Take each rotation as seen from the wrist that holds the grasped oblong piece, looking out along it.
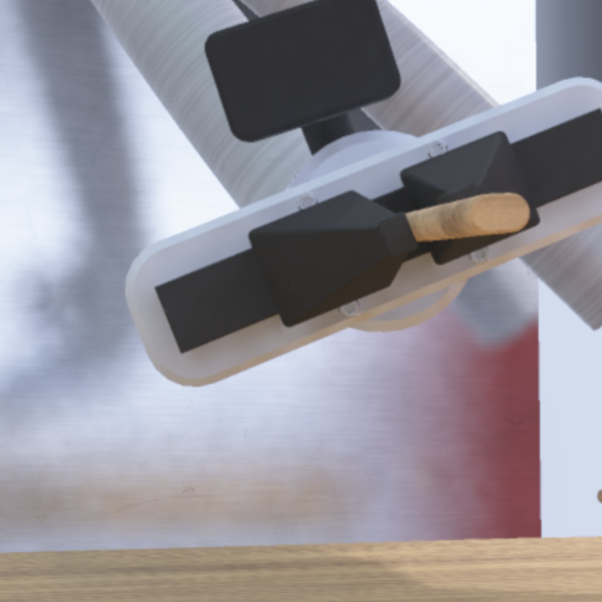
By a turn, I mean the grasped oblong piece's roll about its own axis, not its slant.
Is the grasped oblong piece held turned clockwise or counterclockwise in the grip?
Counterclockwise
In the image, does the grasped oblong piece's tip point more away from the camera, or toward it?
Toward
